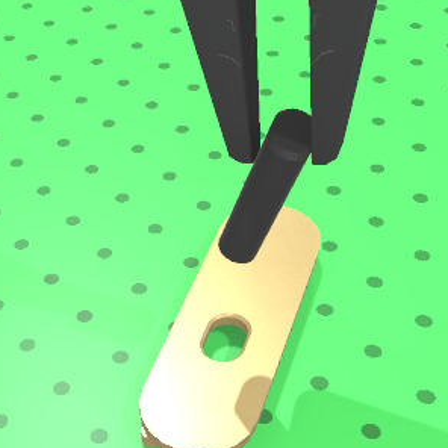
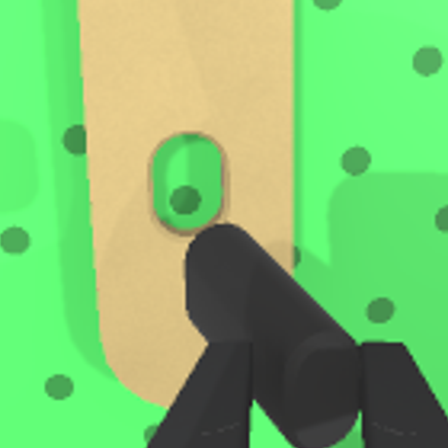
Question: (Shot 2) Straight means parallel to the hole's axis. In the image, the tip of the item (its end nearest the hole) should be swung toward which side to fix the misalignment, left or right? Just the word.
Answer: right
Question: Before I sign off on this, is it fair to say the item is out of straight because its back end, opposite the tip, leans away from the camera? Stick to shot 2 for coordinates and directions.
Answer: Yes
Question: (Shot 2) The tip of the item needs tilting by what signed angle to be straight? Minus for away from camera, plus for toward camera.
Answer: -4°
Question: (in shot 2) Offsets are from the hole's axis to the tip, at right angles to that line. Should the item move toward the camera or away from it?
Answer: away
